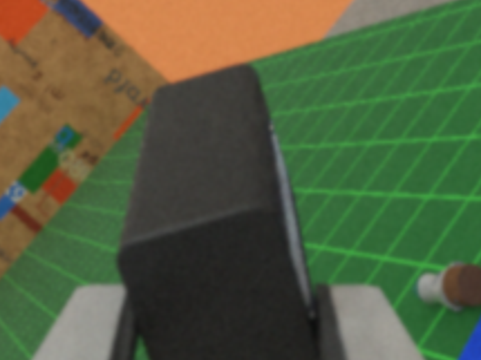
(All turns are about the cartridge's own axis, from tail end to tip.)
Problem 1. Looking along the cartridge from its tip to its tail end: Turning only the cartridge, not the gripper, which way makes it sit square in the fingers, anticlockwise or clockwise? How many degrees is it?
17 degrees anticlockwise

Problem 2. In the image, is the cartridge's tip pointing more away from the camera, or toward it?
Away
